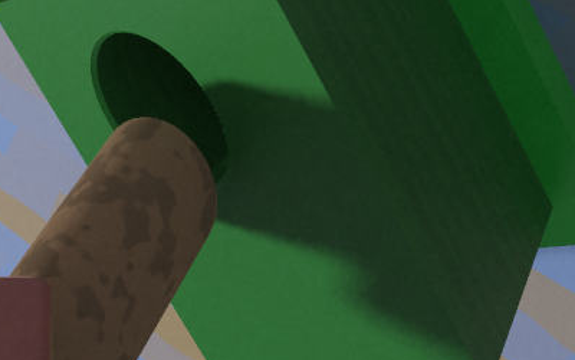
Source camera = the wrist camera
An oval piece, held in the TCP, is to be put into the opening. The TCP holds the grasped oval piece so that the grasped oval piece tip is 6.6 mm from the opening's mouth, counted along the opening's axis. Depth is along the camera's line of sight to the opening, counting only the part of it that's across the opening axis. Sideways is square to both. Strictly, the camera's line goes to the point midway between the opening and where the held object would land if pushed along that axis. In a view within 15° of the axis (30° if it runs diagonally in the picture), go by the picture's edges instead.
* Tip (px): (157, 188)
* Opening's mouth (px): (159, 114)
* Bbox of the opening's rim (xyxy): [94, 34, 225, 190]
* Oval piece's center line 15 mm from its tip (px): (84, 302)
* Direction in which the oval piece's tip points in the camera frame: [0.48, -0.54, 0.69]
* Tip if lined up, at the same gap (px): (127, 153)
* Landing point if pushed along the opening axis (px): (188, 148)
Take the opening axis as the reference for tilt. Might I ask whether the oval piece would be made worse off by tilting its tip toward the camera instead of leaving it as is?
Yes
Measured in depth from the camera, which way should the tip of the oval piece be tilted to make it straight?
Away from the camera
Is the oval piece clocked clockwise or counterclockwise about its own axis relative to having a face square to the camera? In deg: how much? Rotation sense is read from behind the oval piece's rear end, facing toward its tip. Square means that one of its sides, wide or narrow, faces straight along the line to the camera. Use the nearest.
Counterclockwise, 18 degrees
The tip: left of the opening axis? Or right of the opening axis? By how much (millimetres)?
Right, 4 mm
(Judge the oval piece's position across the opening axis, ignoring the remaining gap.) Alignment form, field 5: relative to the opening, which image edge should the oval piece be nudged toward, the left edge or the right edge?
Left edge
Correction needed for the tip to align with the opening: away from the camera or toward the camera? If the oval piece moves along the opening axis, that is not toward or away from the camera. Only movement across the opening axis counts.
Toward
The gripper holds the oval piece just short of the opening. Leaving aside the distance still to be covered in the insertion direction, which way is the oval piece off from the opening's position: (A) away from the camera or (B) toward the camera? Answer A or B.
A
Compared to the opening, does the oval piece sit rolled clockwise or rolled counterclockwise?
Clockwise
